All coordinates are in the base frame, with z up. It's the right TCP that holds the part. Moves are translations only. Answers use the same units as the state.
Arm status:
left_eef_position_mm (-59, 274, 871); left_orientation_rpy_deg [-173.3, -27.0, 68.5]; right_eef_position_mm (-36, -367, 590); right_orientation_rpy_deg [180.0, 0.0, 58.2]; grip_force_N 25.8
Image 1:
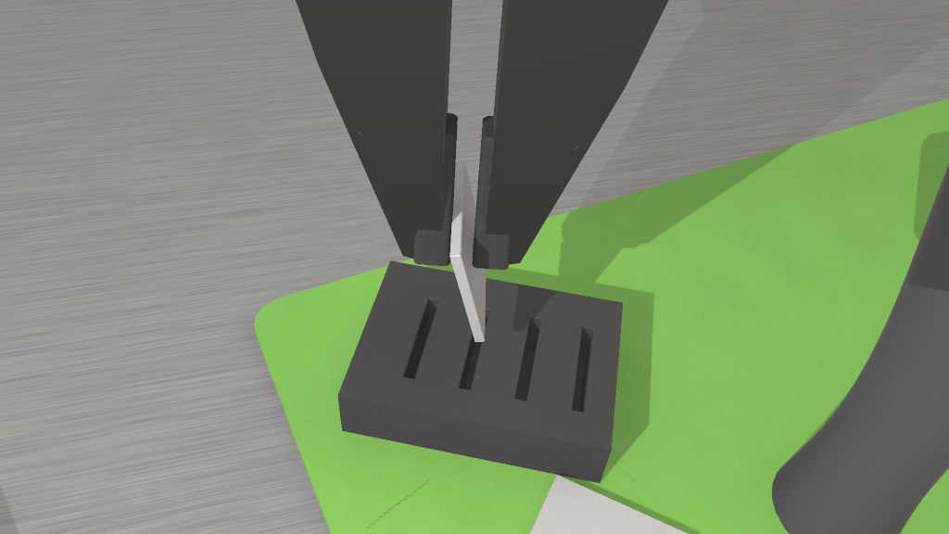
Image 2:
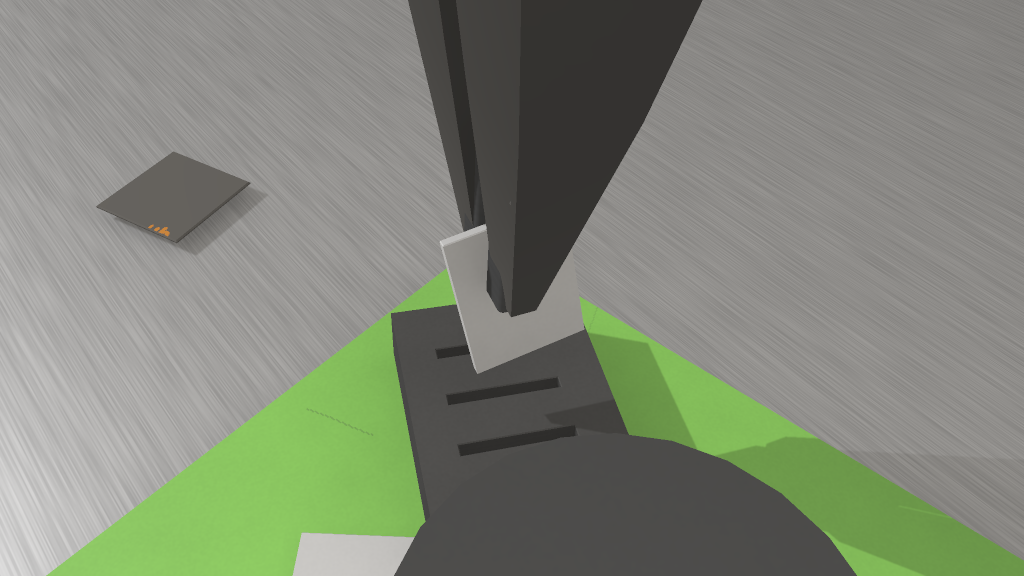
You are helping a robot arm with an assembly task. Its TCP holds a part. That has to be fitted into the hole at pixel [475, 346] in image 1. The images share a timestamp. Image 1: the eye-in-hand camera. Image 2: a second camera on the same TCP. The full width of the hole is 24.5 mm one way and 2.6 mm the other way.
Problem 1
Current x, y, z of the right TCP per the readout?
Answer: (-36, -367, 590)
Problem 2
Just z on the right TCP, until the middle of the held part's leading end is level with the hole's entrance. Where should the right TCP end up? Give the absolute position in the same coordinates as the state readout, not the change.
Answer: (-36, -367, 578)
